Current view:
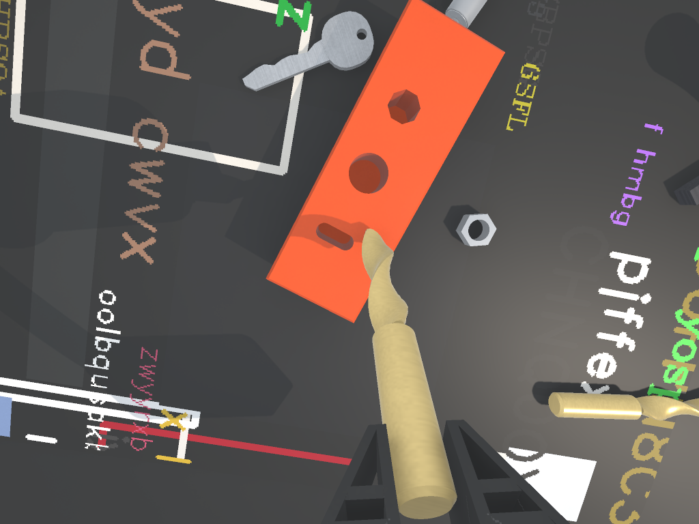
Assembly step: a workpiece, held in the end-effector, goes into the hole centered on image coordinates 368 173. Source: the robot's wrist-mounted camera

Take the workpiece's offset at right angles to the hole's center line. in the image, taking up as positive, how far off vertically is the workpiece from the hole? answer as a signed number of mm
-23.0 mm

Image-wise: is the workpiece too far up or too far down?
Too far down

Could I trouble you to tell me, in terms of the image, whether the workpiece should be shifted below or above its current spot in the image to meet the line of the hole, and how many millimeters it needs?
Above, 23.0 mm

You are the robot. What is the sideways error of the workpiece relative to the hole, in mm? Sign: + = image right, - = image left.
+2.3 mm

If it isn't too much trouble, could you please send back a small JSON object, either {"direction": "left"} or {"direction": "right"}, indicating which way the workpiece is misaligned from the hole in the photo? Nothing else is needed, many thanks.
{"direction": "right"}

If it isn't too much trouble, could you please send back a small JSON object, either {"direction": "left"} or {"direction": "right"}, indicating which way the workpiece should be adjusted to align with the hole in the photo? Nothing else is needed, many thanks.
{"direction": "left"}

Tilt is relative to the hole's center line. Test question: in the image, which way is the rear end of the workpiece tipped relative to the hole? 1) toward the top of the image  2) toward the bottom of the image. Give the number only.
2

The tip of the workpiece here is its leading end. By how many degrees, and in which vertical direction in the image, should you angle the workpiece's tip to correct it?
25.1° down

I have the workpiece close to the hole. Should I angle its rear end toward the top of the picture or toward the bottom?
Top
